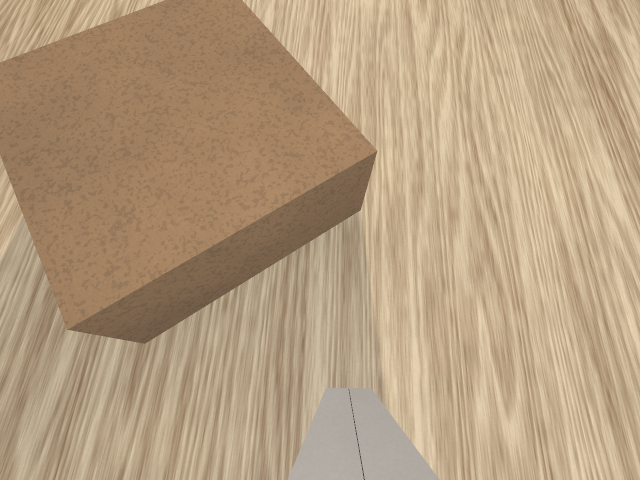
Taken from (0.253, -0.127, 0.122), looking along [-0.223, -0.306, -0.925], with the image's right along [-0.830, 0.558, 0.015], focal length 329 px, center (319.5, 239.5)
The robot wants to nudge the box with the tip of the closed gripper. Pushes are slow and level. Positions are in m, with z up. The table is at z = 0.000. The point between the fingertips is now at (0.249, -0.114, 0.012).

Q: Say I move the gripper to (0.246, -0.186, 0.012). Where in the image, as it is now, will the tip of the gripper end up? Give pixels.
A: (241, 218)

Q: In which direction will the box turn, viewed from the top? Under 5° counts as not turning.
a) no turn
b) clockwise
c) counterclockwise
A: a
